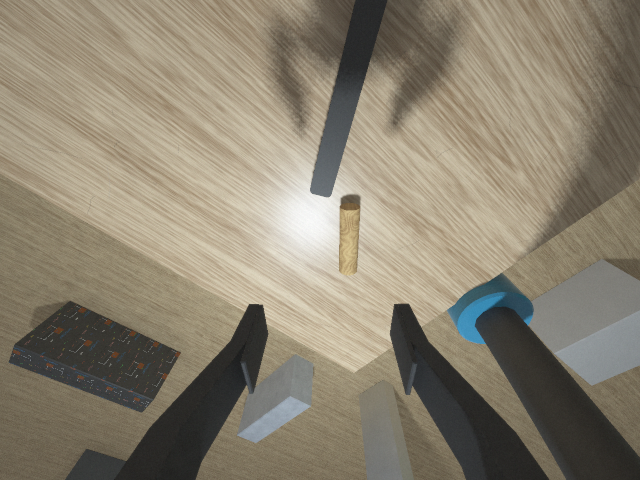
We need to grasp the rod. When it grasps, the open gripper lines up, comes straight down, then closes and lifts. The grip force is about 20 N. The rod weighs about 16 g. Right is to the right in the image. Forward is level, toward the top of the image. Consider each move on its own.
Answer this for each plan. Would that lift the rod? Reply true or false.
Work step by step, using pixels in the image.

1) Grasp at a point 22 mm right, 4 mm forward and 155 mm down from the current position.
Open fingertips: (318, 204) and (380, 203)
Their height above the table: 3 mm
Way in: clear.
The fingers overlap it by 18 mm from their tips.
Width at the pads: 20 mm
Once gripped, the pads press on it head-on.
Weight: about 16 g
Center of mass: (348, 240), 36 mm horizontally from the middle of where it's gripped
The pads can hold that.
Answer: true

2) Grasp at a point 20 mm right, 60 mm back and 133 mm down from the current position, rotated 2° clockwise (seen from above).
Open fingertips: (315, 266) and (375, 267)
Their height above the table: 25 mm
Way in: clear.
Between the pads: nothing. They close 4 mm short of it.
Answer: false

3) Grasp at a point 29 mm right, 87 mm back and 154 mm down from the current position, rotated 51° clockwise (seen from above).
Open fingertips: (333, 257) and (366, 291)
Their height above the table: 4 mm
Way in: a finger hits the rod at (340, 258).
Answer: false

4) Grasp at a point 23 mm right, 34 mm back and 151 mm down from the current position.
Open fingertips: (319, 239) and (378, 238)
Their height above the table: 8 mm
Way in: clear.
The fingers overlap it by 13 mm from their tips.
Width at the pads: 20 mm
Once gripped, the pads press on it head-on.
Weight: about 16 g
Center of mass: (348, 240), 1 mm horizontally from the middle of where it's gripped
The pads can hold that.
Answer: true

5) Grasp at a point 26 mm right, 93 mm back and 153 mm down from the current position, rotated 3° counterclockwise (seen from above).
Open fingertips: (321, 281) and (375, 278)
Their height above the table: 5 mm
Way in: clear.
Between the pads: nothing. They close 8 mm to the side of it.
Answer: false
